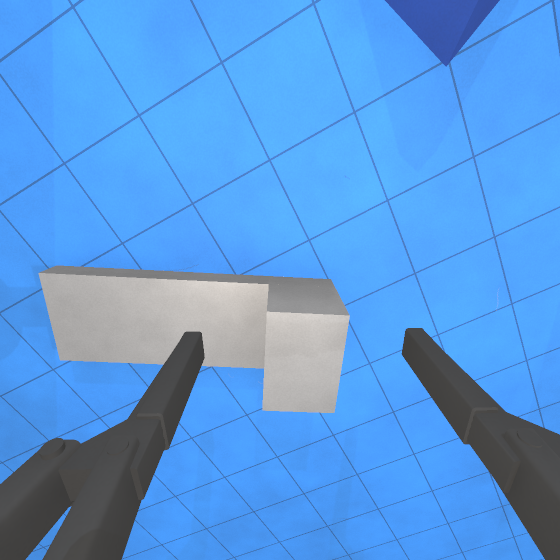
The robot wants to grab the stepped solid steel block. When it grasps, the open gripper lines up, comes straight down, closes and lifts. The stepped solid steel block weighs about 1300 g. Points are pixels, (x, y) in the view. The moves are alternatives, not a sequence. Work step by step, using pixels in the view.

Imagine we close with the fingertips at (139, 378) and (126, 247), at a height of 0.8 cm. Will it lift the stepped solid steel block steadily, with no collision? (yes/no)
Way in: clear.
The fingers overlap it by 0.5 cm from their tips.
Width at the pads: 5.3 cm
Once gripped, the pads press on it head-on.
Weight: about 1300 g
Center of mass: (229, 328), 5.6 cm horizontally from the middle of where it's gripped
That's more twist than the pads can resist.
Answer: no

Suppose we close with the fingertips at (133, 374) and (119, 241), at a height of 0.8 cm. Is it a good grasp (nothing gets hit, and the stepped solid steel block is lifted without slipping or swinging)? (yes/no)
Way in: clear.
The fingers overlap it by 0.5 cm from their tips.
Width at the pads: 5.3 cm
Once gripped, the pads press on it head-on.
Weight: about 1300 g
Center of mass: (229, 328), 5.9 cm horizontally from the middle of where it's gripped
That's more twist than the pads can resist.
Answer: no
